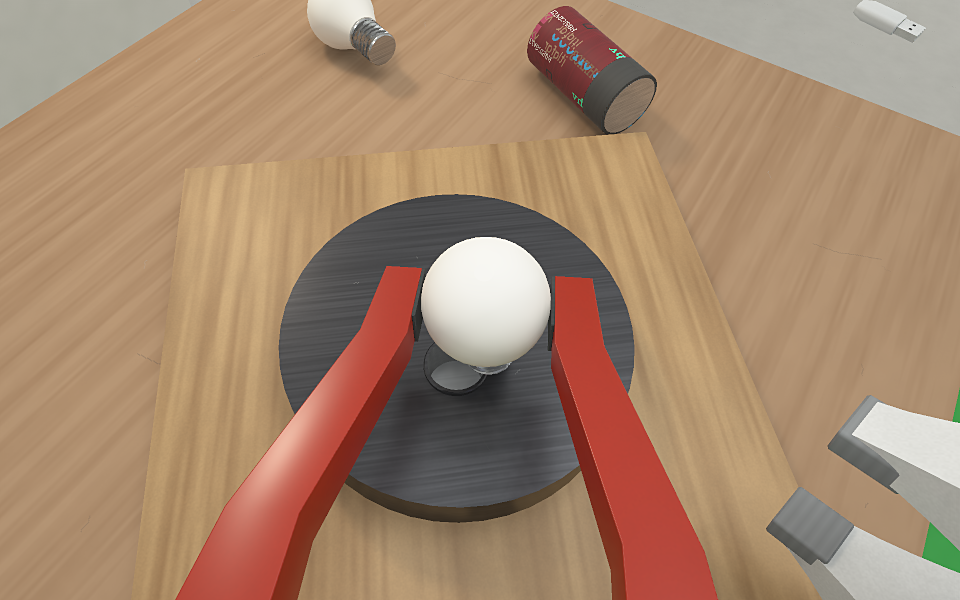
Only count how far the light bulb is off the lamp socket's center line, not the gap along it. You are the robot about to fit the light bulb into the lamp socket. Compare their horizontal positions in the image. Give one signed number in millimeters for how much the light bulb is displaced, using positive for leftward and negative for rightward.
-9.8 mm
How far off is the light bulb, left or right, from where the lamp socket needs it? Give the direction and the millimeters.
9.8 mm right
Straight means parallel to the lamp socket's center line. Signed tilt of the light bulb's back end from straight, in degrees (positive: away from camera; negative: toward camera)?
-8°
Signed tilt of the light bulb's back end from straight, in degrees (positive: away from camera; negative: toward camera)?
-8°
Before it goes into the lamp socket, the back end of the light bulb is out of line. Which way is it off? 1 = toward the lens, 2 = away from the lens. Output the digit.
1
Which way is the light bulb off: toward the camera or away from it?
Away from the camera, 4.3 mm.
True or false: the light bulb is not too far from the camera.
False
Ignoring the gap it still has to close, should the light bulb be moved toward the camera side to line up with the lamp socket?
Yes
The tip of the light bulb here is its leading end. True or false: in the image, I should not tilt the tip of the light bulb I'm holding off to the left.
False
